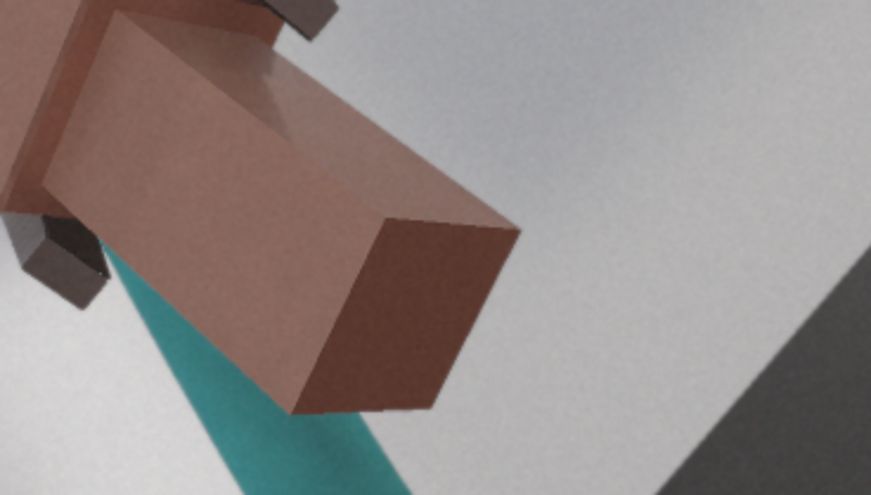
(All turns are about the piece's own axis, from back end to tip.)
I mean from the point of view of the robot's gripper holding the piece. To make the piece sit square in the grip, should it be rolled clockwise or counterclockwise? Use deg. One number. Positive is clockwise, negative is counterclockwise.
-17
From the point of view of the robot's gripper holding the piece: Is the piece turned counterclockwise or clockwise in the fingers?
Clockwise
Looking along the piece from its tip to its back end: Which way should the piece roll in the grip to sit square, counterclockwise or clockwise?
Clockwise
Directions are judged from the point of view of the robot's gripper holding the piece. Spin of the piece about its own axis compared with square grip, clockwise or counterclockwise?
Clockwise
